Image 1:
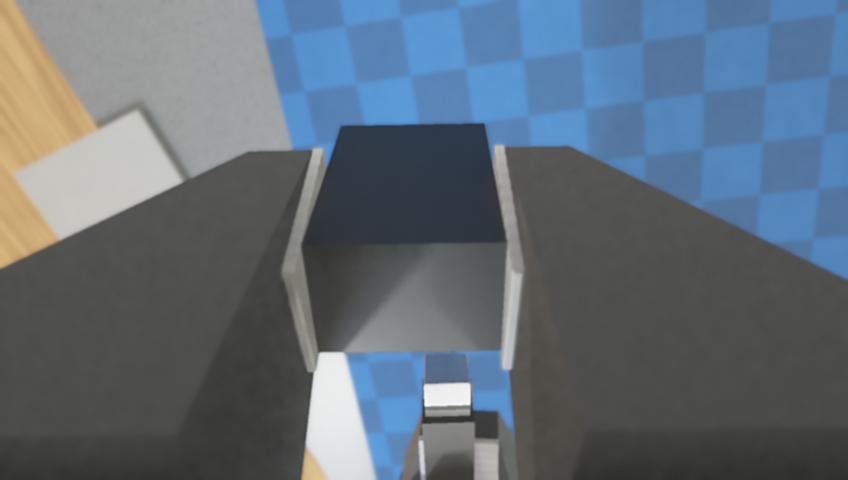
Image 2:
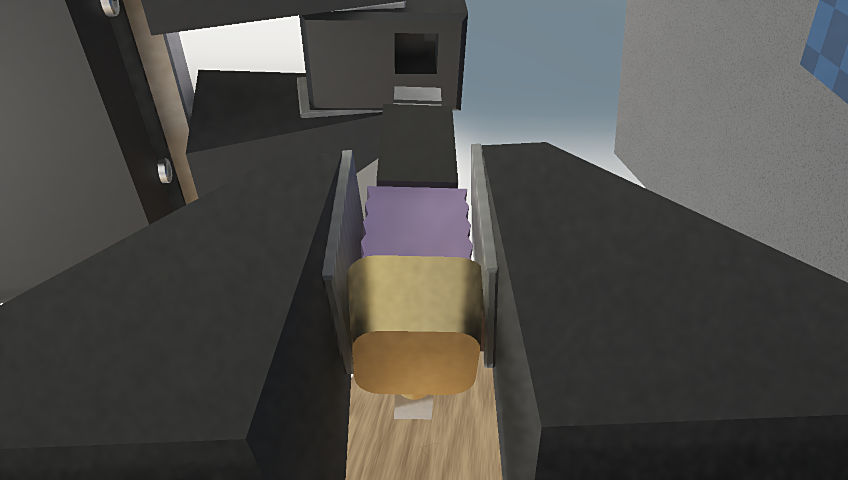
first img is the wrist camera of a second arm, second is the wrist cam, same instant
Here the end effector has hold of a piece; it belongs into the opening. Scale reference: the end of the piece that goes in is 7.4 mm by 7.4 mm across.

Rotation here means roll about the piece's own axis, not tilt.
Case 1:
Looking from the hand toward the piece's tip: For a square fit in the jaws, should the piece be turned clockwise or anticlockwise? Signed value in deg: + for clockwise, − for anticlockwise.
-5
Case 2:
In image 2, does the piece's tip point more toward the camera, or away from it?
Away
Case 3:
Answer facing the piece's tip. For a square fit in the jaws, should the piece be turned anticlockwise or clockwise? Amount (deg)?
5° clockwise
